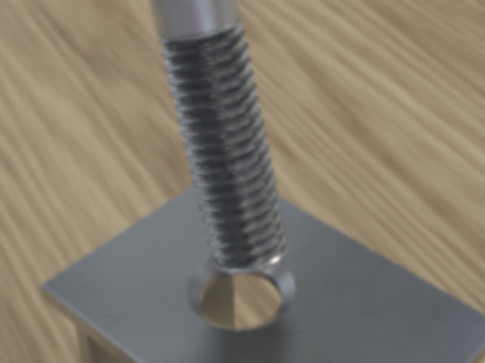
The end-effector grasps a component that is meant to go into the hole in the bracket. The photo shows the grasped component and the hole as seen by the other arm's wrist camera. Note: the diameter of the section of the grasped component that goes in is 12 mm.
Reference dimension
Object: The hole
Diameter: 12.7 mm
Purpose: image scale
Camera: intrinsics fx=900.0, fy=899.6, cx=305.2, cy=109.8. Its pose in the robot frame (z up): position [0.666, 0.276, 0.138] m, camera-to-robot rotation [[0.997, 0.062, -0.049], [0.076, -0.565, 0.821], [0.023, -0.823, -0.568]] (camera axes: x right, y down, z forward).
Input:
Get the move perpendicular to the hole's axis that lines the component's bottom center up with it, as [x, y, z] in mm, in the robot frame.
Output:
[-1.7, 0.6, 0.0]

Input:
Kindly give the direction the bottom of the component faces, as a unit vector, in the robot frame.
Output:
[0.21, -0.21, -0.96]

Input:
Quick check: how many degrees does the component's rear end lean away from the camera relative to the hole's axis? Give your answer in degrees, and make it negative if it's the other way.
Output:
14

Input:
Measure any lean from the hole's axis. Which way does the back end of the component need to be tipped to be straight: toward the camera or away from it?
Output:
The back end needs to be tipped toward the camera.

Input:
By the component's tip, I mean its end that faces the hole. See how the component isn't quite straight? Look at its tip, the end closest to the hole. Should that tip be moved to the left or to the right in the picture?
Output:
Left

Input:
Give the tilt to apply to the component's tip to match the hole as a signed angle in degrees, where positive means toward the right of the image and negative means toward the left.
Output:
-10°

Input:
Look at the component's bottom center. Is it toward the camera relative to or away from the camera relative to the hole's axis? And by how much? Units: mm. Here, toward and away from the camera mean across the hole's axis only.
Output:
0.8 mm toward
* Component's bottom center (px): (250, 254)
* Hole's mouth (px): (240, 288)
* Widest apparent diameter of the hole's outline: 82 px
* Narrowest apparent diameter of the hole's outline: 60 px
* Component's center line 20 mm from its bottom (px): (223, 131)
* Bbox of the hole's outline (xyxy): [199, 259, 281, 319]
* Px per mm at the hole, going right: 6.5
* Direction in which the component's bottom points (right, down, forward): [0.17, 0.92, 0.36]
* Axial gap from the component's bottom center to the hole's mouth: 7.9 mm
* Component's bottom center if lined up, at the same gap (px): (239, 250)
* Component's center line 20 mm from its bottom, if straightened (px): (248, 146)
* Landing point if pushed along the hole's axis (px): (251, 292)
